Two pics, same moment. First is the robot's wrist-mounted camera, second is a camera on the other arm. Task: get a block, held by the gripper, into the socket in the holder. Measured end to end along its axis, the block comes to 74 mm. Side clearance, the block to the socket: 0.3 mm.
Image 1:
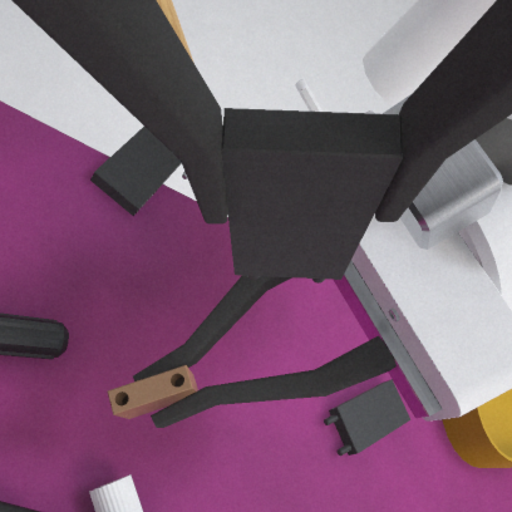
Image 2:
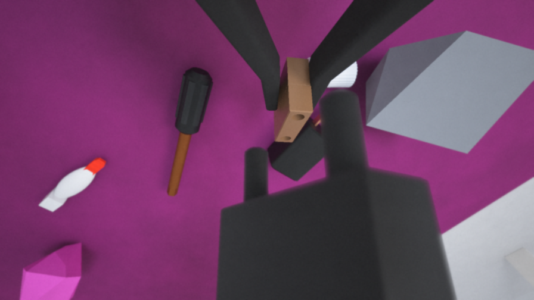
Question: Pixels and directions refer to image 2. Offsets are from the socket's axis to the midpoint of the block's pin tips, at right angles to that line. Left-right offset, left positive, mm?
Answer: 0.9 mm
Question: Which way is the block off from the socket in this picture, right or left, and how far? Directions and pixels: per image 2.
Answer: Left, 0.9 mm
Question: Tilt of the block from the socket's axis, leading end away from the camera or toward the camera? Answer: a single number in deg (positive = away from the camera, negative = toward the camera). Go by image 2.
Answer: 0
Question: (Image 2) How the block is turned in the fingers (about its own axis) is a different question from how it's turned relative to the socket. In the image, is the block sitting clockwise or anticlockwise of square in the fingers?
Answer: clockwise
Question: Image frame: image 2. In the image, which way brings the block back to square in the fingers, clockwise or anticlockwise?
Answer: anticlockwise
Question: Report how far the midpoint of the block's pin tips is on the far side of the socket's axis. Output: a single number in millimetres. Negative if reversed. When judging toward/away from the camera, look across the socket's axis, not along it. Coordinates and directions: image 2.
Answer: -57.4
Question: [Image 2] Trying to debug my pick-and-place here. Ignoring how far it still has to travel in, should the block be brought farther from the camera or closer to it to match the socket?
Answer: Farther
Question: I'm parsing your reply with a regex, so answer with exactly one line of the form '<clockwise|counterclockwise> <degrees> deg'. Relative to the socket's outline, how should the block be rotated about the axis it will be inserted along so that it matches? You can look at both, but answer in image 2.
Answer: counterclockwise 21 deg
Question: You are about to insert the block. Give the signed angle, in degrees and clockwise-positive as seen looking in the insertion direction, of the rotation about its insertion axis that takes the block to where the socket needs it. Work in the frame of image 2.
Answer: -21°
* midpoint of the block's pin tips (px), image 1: [285, 275]
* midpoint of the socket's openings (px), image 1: [149, 389]
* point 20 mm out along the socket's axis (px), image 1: [137, 381]
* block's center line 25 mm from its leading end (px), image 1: [291, 244]
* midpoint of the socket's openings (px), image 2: [291, 128]
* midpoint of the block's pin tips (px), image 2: [287, 129]
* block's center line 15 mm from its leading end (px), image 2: [292, 232]
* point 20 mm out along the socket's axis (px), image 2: [293, 175]
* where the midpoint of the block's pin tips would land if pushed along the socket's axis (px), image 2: [281, 1]
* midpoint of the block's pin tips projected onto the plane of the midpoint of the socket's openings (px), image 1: [281, 300]
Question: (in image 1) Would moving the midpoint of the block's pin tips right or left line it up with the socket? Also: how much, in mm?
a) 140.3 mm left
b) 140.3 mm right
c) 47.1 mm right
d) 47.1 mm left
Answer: d
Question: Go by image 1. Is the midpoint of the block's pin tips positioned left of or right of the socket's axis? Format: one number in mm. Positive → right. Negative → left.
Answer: 47.1
